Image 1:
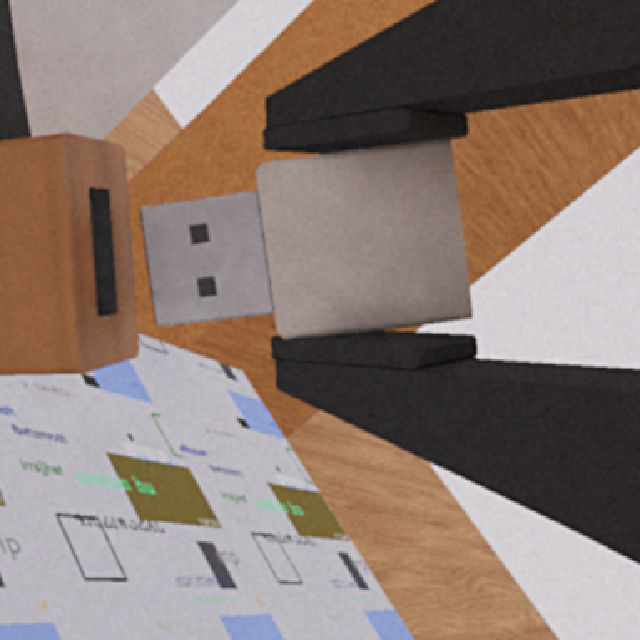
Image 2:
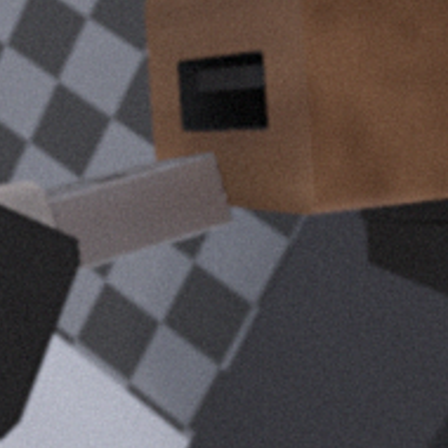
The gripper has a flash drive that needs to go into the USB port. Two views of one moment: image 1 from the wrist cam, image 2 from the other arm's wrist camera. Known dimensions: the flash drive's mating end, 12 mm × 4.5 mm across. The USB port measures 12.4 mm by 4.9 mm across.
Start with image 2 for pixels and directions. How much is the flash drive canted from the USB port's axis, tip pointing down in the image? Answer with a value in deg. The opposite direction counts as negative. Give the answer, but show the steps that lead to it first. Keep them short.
Tip at (181, 192)
10 mm back along its center line: (39, 233)
If it were straight, that would be at (32, 207)
The difference has a component of 26.2 px down in the image
At about 16.48 px/mm, that's 26.2 / 16.48 = 1.6 mm
Its rear end leans asin(1.6 / 10) = 9° that way, so its tip points up in the image
So: -9
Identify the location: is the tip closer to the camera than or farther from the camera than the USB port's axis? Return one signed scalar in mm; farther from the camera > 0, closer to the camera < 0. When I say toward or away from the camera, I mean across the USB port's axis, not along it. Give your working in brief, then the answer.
Image 2: tip at (181, 192), USB port at (219, 93)
Image 1: tip at (151, 265), USB port at (103, 251)
Let g be the gap along the axis, d the offset away from image 2's camera, and s the offset downward in image 2
s ≈ 6.1 mm
In image 2 it looks 2.9 mm out along the axis: 0.89 g + 0.45 d - 0.02 s = 2.9
In image 1 it looks 1.7 mm across the axis (down is positive): 1.0 d - 0.02 s = 1.7
Solving: g = 2.5 mm, d = 1.8 mm
So: 1.8
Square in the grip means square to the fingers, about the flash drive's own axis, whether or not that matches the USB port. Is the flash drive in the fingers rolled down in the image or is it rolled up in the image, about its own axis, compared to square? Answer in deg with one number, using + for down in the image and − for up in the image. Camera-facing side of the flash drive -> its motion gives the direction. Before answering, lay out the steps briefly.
Across its tip, its midline runs from (172, 158) to (190, 226)
Square in the fingers, that would run from (173, 158) to (188, 226)
So it's rolled about 4° up in the image
So: -4
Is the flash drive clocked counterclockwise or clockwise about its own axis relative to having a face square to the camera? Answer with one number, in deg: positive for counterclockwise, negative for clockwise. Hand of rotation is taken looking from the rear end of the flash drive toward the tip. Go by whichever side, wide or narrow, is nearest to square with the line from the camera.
-4
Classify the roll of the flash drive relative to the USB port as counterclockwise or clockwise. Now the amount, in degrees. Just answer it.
counterclockwise, 5°
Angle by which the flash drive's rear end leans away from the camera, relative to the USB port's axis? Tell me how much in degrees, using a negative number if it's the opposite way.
-3
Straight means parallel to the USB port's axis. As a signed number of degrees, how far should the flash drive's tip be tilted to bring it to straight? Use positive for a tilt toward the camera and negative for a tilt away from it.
+3°
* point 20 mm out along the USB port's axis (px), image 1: (308, 235)
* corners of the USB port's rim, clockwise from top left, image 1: (88, 186), (109, 189), (118, 313), (97, 317)
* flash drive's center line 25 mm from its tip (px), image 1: (405, 233)
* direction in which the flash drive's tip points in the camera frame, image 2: [0.87, -0.22, 0.45]
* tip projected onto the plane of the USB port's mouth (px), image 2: (215, 188)
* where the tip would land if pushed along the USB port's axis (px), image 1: (129, 266)
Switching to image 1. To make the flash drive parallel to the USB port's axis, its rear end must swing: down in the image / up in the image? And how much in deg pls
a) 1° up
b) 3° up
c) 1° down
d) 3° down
d
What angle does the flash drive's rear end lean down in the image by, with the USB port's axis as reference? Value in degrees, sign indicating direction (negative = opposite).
-3
